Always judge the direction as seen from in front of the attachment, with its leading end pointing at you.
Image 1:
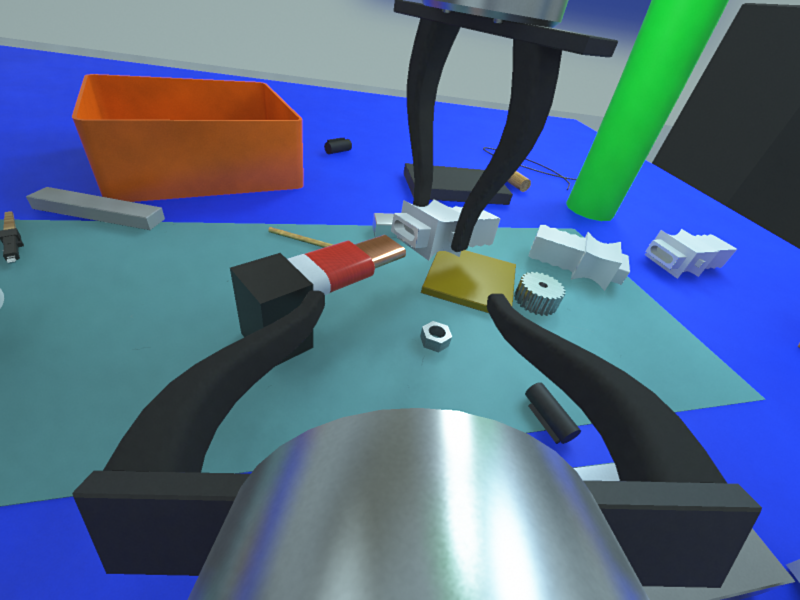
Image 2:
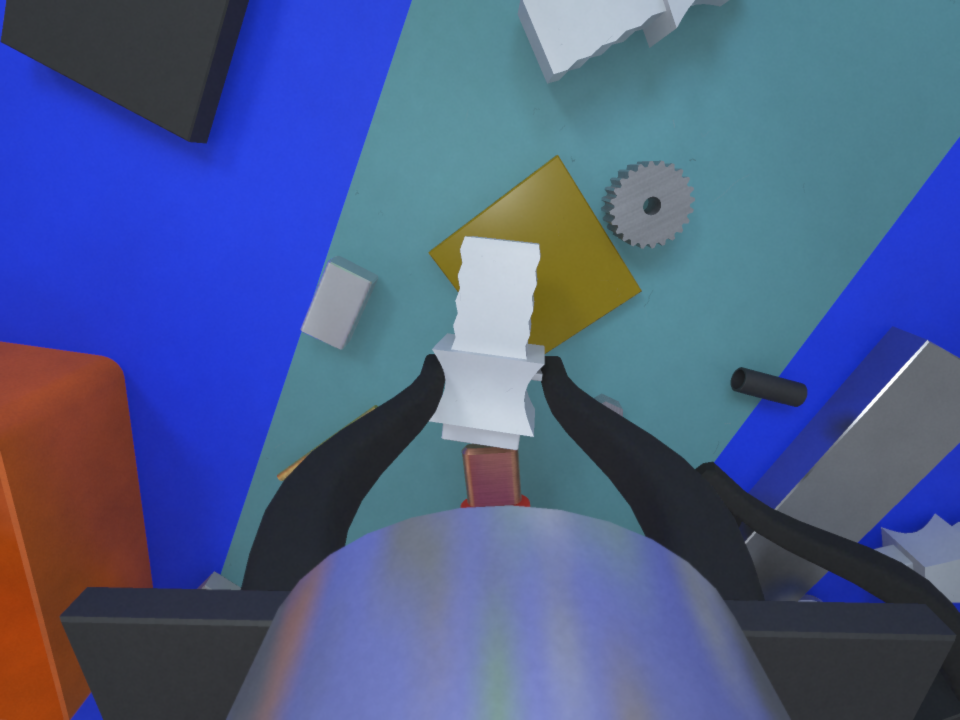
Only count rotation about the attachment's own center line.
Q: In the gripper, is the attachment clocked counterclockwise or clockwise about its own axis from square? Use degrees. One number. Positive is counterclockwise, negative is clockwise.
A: 6
